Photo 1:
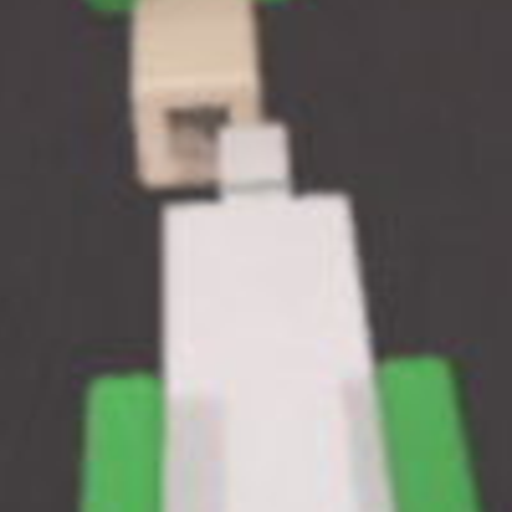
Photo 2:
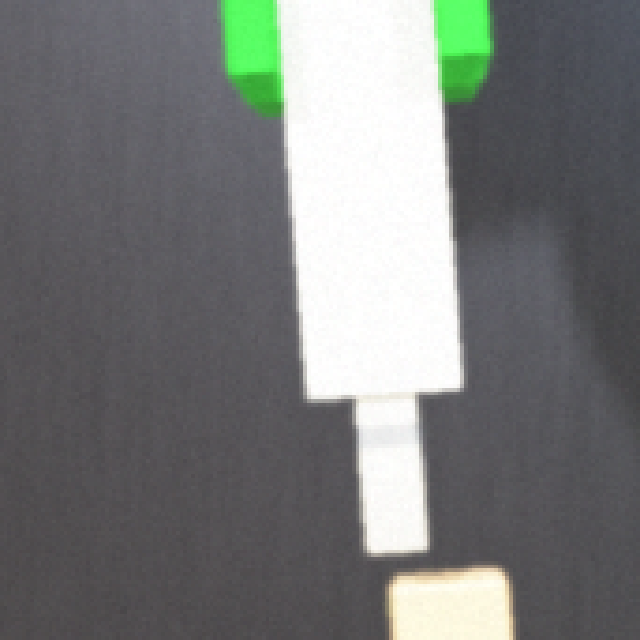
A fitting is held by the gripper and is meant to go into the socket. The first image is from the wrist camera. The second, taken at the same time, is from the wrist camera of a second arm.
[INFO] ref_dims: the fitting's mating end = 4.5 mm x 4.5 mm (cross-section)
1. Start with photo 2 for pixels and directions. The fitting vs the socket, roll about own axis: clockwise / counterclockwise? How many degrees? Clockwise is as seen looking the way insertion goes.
0°
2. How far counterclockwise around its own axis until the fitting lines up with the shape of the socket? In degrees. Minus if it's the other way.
0
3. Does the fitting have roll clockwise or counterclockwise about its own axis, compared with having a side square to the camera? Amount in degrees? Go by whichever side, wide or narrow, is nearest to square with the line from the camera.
Can't tell exactly from this view: somewhere between 18° clockwise and 13° counterclockwise. A closer look or another angle would help.
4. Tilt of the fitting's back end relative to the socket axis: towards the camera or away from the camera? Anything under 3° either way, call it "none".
Towards
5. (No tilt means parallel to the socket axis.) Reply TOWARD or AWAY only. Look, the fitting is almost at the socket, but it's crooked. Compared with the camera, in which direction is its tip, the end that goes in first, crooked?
AWAY
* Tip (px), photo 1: [252, 154]
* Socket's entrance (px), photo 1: [199, 134]
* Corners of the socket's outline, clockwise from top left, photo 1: [163, 108], [230, 103], [234, 159], [168, 164]
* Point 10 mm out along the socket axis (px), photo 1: [202, 213]
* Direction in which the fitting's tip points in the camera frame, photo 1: [0.01, -0.34, 0.94]
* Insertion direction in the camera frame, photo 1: [0.00, -0.42, 0.91]
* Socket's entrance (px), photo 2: [447, 577]
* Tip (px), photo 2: [397, 546]
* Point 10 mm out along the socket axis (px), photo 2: [437, 449]
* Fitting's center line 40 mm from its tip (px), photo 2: [358, 32]
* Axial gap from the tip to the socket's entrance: 2.7 mm
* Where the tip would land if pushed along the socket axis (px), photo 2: [400, 580]
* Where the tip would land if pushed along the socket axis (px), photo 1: [251, 133]
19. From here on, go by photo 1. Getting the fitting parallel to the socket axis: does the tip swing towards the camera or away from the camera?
Towards
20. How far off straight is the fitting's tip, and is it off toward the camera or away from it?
5°, away from the camera
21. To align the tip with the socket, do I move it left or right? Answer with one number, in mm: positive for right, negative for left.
-3.7
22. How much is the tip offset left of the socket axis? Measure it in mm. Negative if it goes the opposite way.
-3.7
